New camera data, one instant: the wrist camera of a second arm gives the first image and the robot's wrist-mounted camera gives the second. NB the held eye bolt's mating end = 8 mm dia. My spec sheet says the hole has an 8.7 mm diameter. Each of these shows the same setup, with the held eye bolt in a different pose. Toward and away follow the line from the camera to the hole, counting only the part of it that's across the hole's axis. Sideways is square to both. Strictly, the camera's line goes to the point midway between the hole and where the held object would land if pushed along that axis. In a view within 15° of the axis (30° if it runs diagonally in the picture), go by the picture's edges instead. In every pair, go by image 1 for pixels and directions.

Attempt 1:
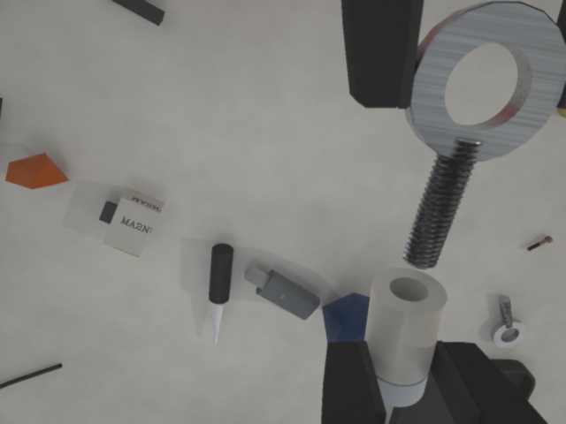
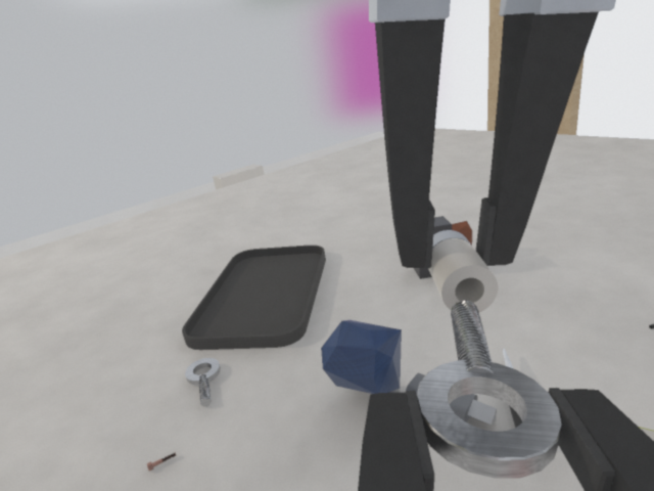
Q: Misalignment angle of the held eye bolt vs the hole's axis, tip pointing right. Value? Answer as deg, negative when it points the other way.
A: -7

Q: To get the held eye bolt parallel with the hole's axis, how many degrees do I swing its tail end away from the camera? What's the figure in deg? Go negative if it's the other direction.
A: -4

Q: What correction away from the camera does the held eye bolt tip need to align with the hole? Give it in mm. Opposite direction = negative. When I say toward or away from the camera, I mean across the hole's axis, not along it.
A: -4.6

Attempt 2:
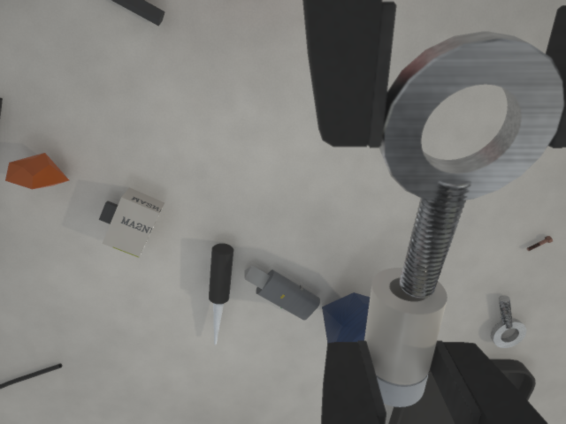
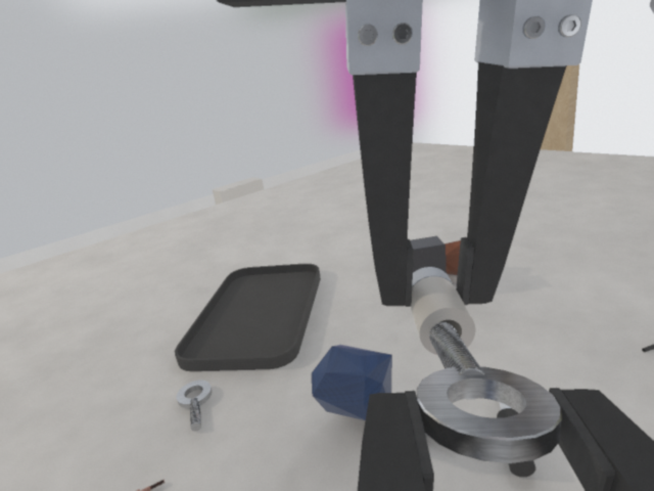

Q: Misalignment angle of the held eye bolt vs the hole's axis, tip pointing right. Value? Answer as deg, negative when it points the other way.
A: -4

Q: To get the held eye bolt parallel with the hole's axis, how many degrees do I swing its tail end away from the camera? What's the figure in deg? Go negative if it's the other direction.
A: 9

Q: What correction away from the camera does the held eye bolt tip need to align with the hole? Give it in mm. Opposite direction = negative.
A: -0.8

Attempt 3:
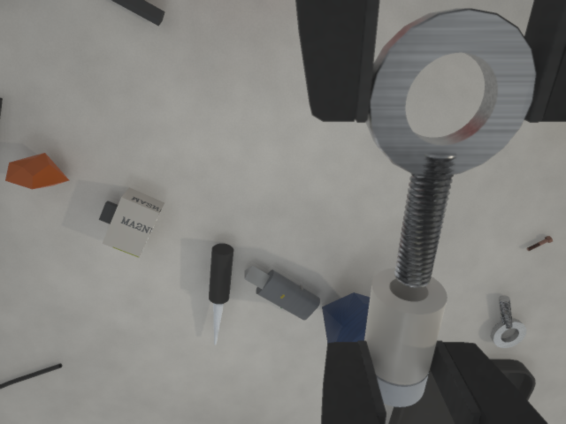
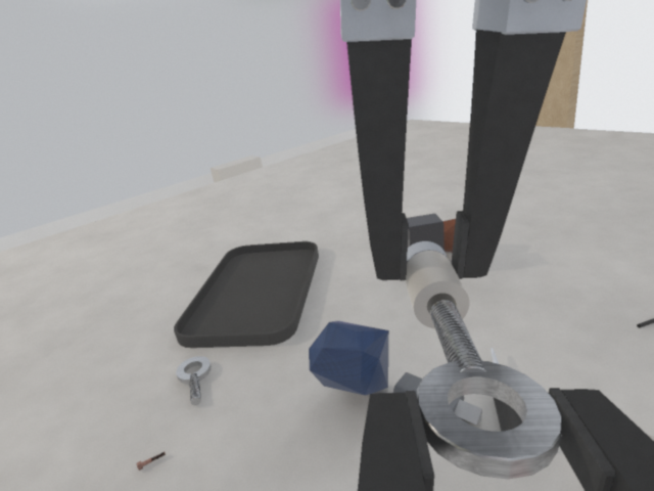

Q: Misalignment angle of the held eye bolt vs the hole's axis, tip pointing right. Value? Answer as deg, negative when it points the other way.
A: 0

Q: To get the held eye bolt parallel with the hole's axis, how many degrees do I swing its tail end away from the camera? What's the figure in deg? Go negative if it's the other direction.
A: 0

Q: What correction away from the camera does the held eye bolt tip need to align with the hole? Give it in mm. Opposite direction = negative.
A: 0.1
